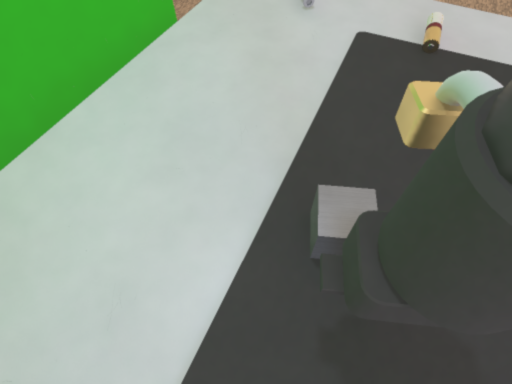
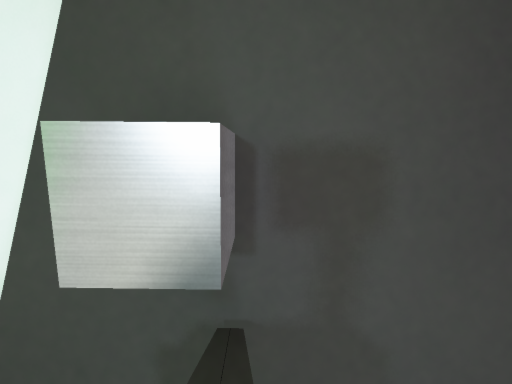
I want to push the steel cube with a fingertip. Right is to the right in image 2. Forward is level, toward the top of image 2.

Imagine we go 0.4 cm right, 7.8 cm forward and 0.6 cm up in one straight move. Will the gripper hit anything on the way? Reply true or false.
true
